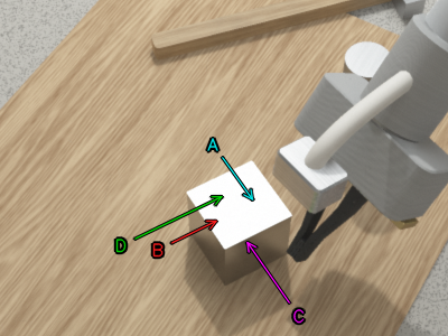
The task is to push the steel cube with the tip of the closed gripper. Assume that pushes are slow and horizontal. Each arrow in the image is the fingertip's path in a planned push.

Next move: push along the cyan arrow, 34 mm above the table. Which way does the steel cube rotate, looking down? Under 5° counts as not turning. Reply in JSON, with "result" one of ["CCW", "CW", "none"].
{"result": "CW"}

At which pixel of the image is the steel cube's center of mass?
[238, 224]

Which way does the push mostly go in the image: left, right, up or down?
down
